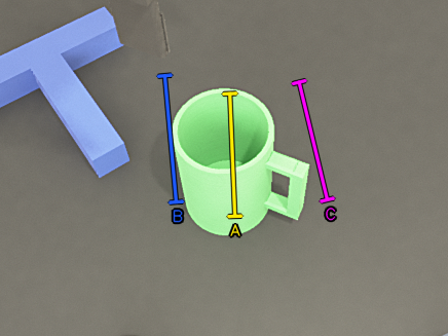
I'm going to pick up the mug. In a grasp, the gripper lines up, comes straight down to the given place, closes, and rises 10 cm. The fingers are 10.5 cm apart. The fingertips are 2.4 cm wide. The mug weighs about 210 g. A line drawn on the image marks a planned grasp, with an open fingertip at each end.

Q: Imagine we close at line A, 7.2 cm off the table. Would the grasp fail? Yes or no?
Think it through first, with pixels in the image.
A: Open fingertips: (229, 93) and (235, 216)
Way in: clear.
The fingers overlap it by 2.8 cm from their tips.
Width at the pads: 7.0 cm
Once gripped, the pads press on it head-on.
Weight: about 210 g
Center of mass: (233, 172), 0.3 cm horizontally from the middle of where it's gripped
The pads can hold that.
Answer: No
